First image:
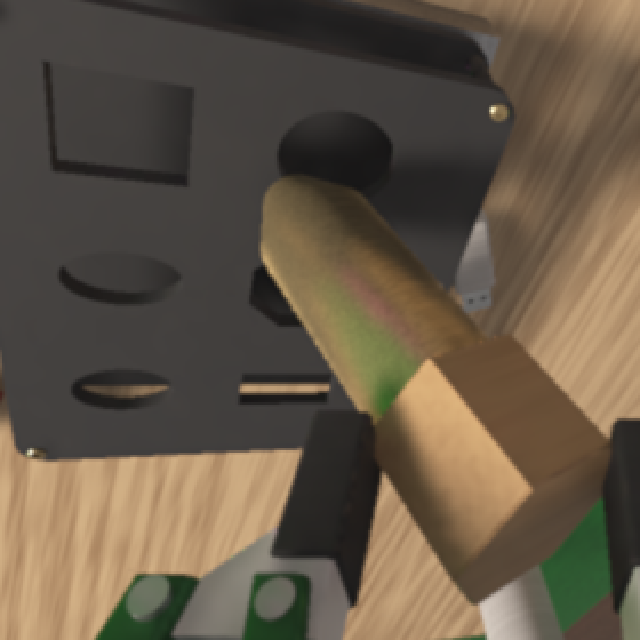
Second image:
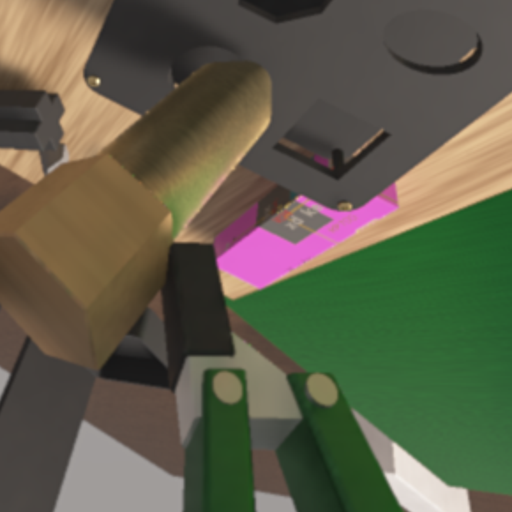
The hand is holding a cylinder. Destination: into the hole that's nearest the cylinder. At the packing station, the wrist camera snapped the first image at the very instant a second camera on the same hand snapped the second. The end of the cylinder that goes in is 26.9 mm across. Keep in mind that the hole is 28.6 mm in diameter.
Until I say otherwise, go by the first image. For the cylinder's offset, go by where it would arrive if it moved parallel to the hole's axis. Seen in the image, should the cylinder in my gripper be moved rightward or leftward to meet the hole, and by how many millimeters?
Rightward, 11.3 mm
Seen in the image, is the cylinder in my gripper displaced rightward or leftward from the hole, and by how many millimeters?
Leftward, 11.3 mm
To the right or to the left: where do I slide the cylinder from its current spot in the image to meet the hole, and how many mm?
To the right, 11.3 mm
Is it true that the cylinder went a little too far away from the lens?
Yes
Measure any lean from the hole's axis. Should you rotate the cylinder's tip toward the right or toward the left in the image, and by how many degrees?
Toward the right, 22°
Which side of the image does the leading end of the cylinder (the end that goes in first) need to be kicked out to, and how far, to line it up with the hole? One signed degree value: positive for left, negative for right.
-22°
